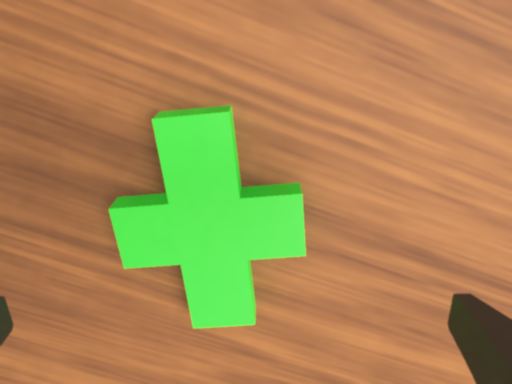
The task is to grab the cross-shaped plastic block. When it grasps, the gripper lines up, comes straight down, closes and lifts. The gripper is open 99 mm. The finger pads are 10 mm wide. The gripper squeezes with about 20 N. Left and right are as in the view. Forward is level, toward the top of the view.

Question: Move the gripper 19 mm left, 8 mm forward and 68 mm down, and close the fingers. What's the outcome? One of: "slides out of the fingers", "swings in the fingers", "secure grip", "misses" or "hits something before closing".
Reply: secure grip

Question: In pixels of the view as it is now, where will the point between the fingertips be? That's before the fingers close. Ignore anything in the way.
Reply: (190, 168)
